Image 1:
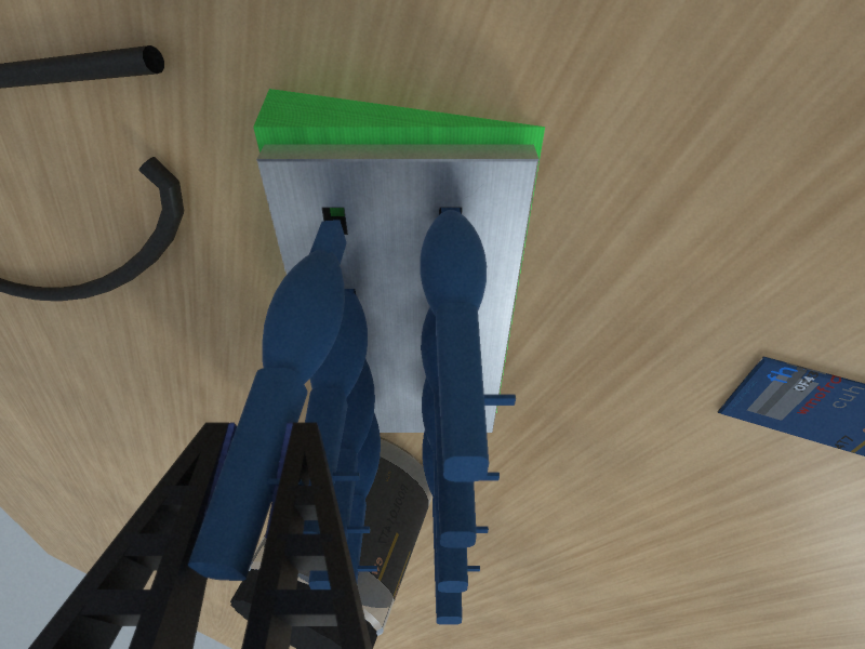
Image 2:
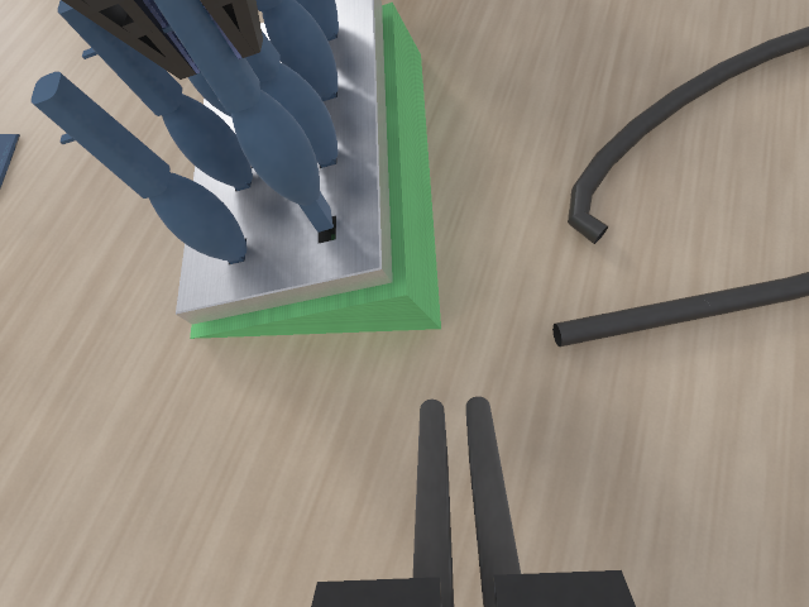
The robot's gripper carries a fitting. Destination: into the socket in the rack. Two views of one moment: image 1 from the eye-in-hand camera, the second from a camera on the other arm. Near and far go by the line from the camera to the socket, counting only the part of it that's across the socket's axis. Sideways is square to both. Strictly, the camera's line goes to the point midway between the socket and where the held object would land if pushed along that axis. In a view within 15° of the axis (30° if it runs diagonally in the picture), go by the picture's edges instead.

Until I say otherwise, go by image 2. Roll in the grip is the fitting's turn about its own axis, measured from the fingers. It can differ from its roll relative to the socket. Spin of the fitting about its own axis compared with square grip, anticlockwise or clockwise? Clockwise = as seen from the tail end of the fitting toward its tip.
Anticlockwise
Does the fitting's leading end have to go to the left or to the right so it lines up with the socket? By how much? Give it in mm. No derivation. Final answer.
Left, 1.0 mm
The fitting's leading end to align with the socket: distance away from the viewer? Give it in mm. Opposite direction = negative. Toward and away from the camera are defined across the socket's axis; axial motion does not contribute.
-1.4
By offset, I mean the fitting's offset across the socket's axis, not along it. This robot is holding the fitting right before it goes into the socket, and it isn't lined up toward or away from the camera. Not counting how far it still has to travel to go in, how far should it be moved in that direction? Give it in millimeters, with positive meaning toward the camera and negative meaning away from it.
+1.4 mm
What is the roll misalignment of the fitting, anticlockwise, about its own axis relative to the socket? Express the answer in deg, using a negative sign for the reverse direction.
+8
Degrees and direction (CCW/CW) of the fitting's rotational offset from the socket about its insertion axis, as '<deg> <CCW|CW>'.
8 CCW
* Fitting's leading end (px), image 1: (334, 231)
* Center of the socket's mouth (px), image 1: (334, 221)
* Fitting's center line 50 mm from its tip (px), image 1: (272, 412)
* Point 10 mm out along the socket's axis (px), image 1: (328, 246)
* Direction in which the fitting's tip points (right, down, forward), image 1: [0.08, -0.72, 0.69]
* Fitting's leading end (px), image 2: (324, 220)
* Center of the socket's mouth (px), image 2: (327, 229)
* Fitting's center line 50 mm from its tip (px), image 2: (227, 71)
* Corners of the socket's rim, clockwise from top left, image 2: (318, 220), (335, 216), (335, 239), (318, 243)
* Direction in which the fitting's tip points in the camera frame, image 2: [0.27, 0.45, 0.85]
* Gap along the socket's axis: 1.6 mm
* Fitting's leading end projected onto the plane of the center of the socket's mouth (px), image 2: (327, 223)
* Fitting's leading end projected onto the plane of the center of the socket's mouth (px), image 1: (335, 227)
